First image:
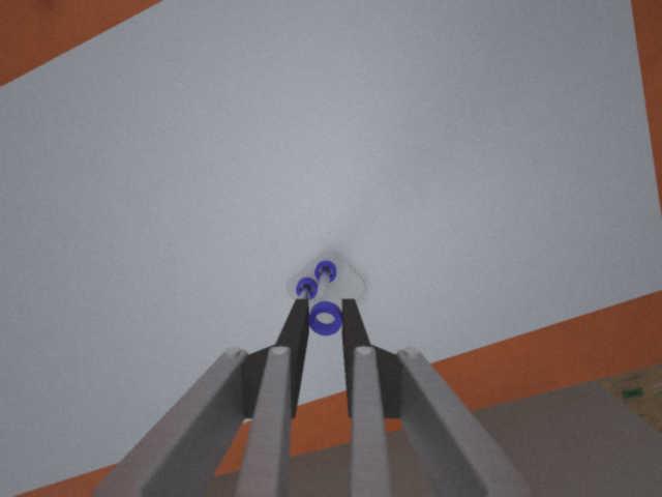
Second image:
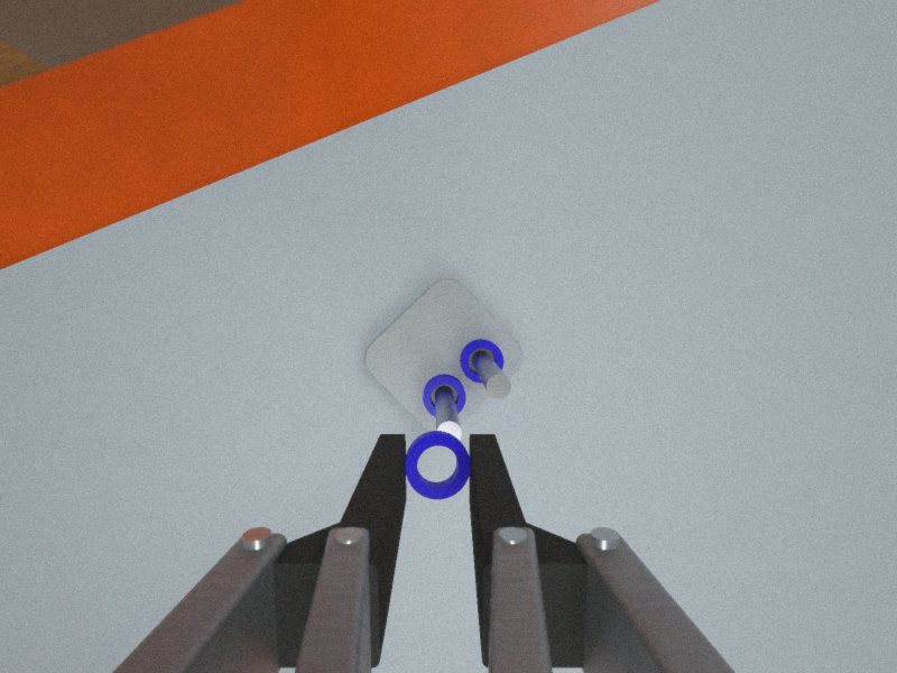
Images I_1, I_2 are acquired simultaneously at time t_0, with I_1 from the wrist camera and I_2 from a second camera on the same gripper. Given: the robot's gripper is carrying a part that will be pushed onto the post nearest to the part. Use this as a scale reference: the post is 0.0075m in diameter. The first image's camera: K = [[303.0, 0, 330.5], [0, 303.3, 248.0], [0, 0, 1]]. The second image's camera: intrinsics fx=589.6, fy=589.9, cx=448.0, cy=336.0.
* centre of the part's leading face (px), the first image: x=326, y=314
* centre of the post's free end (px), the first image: x=320, y=304
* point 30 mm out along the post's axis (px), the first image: x=316, y=330
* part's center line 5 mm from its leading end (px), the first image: x=325, y=320
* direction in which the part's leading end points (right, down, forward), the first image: [0.08, -0.36, 0.93]
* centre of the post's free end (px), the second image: x=449, y=433
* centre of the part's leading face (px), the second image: x=436, y=462
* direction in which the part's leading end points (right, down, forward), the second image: [-0.08, 0.03, 1.00]
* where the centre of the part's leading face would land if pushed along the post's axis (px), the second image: x=435, y=442
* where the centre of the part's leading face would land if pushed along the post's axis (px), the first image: x=327, y=299
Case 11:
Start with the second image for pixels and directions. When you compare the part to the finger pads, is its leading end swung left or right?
left
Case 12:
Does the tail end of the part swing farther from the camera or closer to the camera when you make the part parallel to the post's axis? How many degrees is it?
6° farther
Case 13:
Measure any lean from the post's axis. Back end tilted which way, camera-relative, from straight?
Toward the camera.
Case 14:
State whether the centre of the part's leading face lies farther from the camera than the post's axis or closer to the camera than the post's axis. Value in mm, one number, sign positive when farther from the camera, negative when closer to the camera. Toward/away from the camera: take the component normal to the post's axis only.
2
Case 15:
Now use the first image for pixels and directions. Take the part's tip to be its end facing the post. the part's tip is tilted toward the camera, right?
yes
